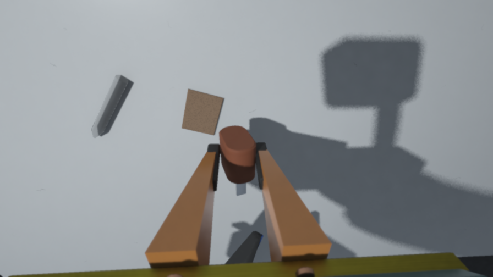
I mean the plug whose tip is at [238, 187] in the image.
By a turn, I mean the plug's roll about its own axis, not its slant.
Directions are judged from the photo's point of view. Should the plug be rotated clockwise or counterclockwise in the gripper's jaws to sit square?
Clockwise
